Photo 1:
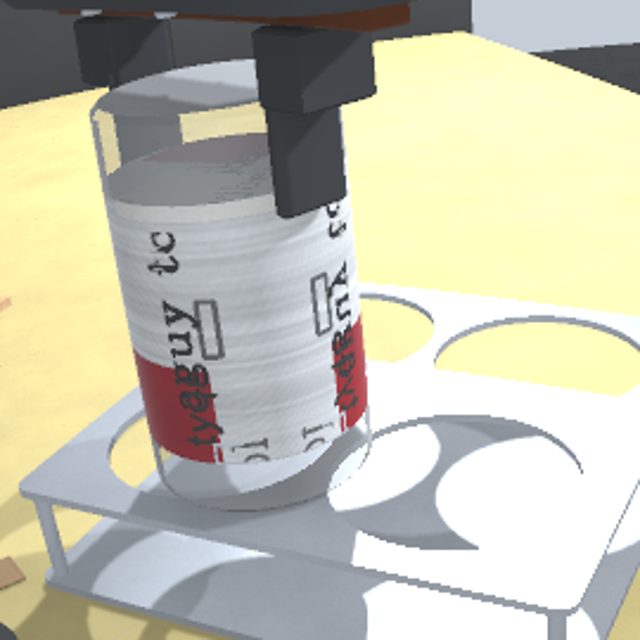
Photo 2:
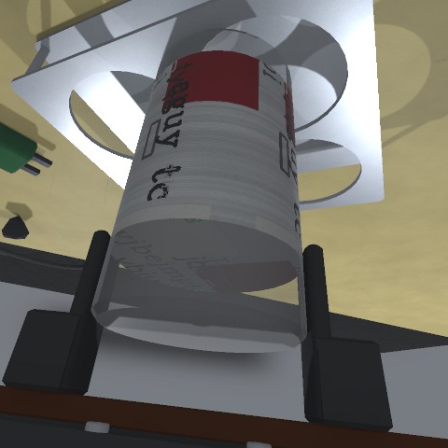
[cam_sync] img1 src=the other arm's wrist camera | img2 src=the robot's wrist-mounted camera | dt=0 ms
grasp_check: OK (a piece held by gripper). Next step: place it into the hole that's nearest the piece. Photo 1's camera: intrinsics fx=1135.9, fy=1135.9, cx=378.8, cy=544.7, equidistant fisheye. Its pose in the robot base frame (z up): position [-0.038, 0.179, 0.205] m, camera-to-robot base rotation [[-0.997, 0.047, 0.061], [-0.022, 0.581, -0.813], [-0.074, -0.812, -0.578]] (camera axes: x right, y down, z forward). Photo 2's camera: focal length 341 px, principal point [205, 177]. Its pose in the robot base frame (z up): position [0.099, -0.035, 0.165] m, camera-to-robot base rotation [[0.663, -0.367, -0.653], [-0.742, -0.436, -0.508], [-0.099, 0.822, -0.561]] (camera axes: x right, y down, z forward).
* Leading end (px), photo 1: [265, 454]
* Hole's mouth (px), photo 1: [222, 434]
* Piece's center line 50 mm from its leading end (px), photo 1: [242, 298]
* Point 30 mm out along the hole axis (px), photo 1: [207, 346]
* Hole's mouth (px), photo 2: [267, 87]
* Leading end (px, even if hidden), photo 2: [223, 87]
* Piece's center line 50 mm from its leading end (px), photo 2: [214, 171]
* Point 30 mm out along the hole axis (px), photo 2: [267, 134]
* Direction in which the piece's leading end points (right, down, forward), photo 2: [0.10, -0.82, 0.57]
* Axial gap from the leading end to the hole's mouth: 0.3 mm
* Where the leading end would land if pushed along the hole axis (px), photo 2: [223, 86]
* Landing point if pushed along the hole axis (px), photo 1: [265, 455]
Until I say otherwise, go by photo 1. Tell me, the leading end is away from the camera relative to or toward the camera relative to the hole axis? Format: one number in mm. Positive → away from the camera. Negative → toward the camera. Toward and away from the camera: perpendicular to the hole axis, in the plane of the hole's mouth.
-17.2
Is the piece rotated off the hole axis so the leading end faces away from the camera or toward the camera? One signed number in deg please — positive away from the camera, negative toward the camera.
0
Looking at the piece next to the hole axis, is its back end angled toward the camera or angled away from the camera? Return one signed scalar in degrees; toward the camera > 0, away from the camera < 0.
0
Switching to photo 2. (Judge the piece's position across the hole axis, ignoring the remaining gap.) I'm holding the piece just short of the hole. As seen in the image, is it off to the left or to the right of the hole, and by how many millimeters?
To the left, 20.8 mm
